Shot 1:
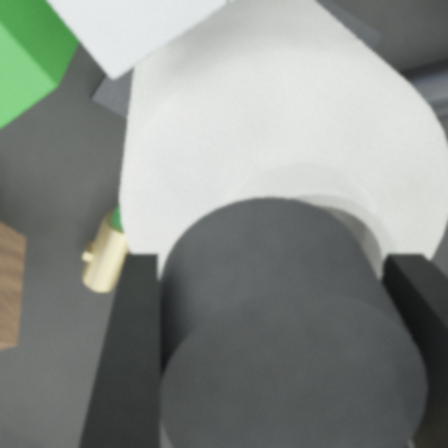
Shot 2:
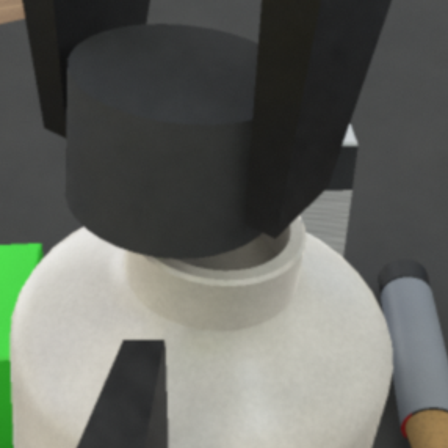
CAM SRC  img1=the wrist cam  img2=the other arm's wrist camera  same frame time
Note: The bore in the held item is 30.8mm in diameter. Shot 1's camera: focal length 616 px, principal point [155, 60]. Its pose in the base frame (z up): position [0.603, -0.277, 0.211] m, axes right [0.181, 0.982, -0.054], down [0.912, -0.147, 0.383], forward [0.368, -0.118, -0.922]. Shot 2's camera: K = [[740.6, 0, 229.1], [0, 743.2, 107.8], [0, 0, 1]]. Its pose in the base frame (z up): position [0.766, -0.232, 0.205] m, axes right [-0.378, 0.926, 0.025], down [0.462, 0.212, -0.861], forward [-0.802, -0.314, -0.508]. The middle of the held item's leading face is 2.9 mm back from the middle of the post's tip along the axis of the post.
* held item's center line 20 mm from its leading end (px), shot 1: [288, 385]
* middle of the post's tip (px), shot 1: [310, 268]
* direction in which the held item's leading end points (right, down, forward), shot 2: [-0.12, 0.88, 0.46]
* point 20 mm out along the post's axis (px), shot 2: [231, 114]
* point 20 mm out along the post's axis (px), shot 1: [344, 359]
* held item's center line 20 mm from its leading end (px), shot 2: [183, 83]
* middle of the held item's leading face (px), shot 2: [172, 191]
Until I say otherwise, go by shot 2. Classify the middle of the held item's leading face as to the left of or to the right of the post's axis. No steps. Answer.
left
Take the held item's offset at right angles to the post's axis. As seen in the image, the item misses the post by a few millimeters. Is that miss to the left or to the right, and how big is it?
To the left, 8.0 mm
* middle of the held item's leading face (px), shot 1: [263, 288]
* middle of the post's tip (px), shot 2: [217, 221]
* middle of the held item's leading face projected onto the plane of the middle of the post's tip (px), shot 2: [170, 206]
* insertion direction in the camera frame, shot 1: [0.00, -0.31, 0.95]
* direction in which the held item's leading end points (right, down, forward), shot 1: [0.00, -0.30, 0.95]
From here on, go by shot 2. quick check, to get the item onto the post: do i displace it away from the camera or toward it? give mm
toward the camera, 2.7 mm
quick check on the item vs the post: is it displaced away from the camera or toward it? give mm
away from the camera, 2.7 mm
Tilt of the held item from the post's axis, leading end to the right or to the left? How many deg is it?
0°
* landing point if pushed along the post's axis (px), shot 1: [260, 276]
